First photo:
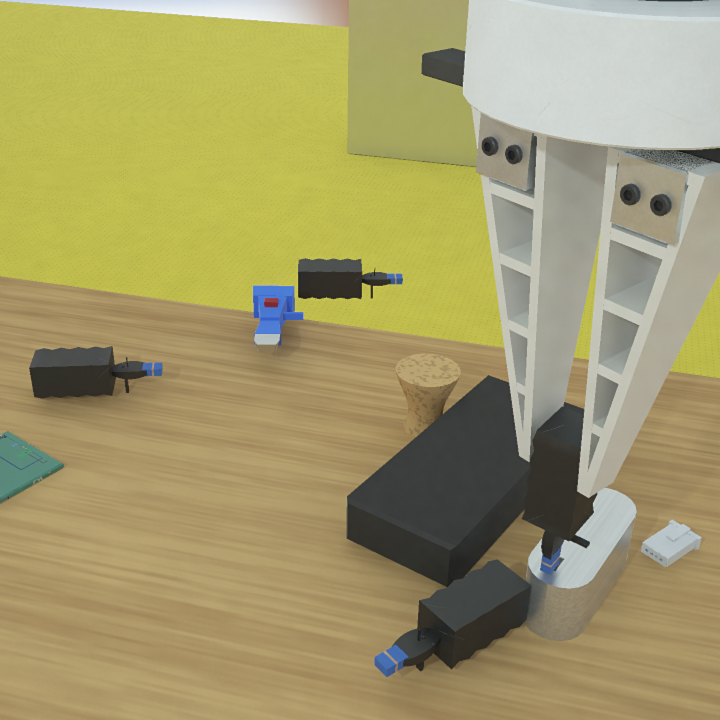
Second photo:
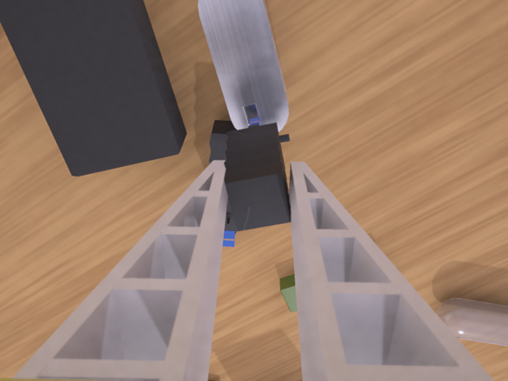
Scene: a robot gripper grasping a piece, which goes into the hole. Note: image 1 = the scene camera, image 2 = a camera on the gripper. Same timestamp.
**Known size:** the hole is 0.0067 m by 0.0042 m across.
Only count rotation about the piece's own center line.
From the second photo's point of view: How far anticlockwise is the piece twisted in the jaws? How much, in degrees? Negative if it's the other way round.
+11.9

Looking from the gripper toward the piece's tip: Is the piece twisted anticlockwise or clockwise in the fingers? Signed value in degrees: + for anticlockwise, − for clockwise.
+11.9

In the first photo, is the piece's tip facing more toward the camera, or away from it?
away

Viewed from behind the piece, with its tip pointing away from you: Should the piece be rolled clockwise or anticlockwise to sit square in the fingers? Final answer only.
clockwise
